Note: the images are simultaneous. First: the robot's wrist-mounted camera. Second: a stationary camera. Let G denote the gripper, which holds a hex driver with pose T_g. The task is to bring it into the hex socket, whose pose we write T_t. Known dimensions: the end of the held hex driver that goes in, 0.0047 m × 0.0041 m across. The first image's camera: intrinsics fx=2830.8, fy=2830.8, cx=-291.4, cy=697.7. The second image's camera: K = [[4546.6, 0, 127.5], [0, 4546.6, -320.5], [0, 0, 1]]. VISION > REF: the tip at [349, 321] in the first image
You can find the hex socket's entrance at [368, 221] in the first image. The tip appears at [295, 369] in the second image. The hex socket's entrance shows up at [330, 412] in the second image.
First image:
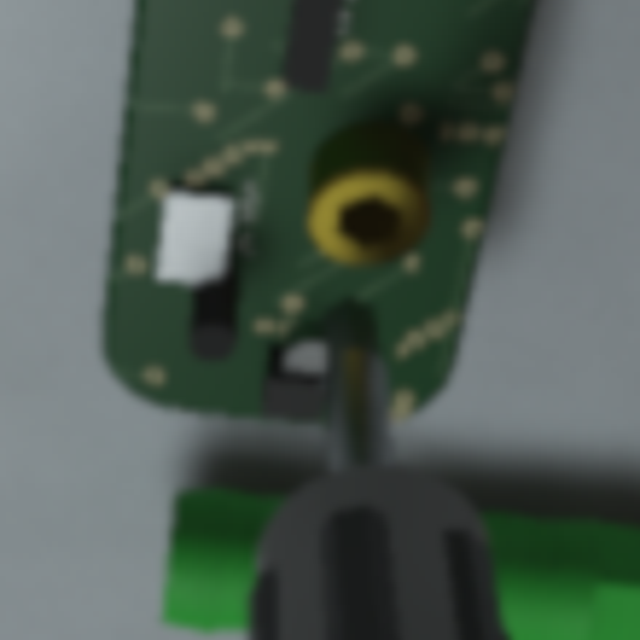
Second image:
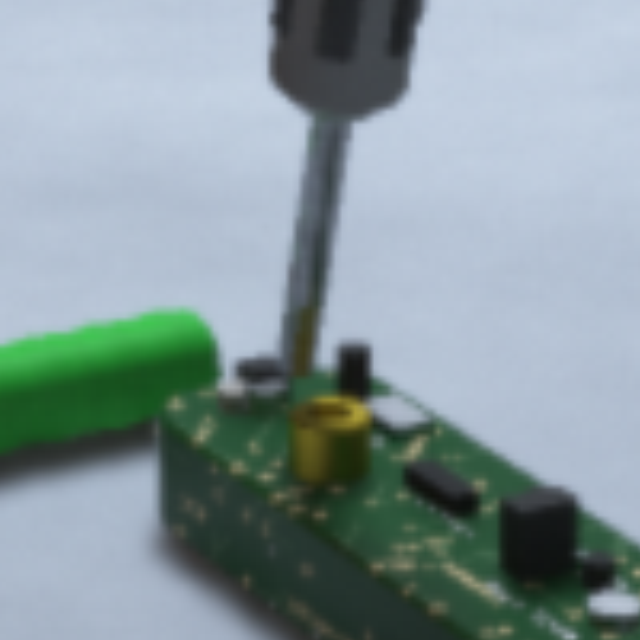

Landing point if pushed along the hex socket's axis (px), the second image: [295, 387]
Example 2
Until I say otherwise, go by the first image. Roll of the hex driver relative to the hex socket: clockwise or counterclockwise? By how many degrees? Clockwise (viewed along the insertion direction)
Hard to tell from this view: somewhere between 2° clockwise and 26° counterclockwise. A closer look or another angle would help.
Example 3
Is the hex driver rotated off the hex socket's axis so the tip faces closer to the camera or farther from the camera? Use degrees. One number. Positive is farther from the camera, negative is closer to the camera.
+15
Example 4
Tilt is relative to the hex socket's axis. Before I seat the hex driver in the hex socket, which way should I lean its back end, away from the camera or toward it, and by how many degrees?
Away from the camera, by 15 degrees.
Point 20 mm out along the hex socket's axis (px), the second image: [332, 242]
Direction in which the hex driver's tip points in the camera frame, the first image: [0.15, -0.54, 0.83]
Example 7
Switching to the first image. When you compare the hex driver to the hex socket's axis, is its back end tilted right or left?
Right
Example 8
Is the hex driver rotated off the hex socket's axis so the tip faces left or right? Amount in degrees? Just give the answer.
Left, 3°
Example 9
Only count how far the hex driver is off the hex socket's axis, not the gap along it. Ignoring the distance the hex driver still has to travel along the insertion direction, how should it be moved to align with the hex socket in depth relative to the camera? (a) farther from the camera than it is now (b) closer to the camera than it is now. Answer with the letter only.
b
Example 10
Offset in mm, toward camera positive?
-8.1 mm
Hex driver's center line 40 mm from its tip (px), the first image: [373, 573]
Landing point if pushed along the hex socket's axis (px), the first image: [350, 303]
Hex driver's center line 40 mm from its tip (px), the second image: [339, 68]
